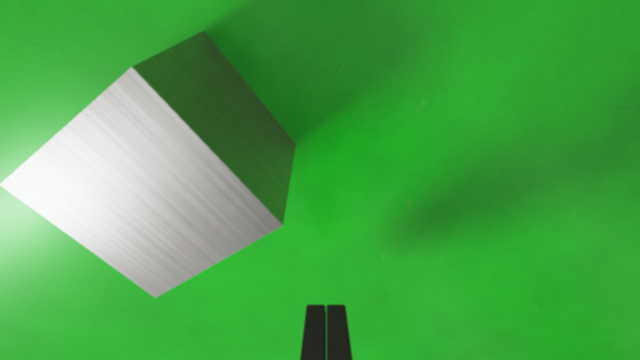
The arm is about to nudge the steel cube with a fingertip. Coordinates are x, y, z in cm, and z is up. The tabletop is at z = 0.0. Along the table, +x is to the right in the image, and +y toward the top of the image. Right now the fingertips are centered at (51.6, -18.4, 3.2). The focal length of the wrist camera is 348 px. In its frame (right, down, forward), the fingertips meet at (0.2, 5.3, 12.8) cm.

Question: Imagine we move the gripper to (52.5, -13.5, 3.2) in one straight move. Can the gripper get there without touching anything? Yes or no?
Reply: Yes

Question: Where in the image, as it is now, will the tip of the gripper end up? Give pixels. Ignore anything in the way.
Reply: (357, 216)

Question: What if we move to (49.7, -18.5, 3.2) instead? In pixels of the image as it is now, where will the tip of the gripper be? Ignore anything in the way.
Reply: (276, 323)

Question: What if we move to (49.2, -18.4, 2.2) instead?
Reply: (266, 298)

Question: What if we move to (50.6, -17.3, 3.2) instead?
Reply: (299, 303)
